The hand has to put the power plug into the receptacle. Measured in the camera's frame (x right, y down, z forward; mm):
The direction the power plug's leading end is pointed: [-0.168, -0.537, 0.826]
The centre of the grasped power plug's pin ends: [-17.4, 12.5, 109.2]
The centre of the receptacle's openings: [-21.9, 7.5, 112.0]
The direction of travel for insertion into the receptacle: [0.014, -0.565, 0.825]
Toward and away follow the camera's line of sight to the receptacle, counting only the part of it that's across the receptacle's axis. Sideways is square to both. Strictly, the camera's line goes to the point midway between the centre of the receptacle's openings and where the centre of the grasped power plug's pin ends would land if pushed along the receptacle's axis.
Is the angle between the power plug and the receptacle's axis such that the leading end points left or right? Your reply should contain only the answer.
left
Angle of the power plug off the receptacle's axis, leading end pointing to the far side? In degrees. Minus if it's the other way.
4
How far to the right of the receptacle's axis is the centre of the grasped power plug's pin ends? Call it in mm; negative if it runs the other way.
5
